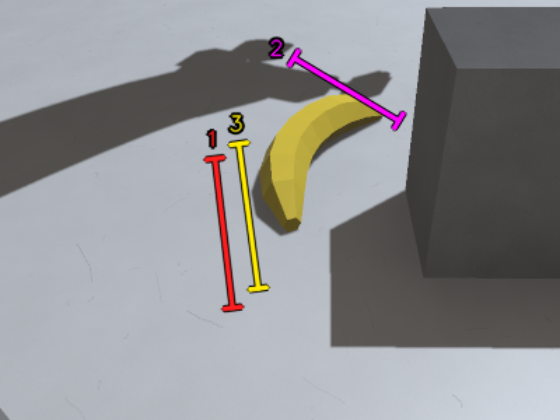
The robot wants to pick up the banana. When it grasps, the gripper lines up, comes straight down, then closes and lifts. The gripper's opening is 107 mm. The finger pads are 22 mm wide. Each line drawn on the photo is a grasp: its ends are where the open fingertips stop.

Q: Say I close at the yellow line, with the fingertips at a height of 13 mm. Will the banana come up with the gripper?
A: No
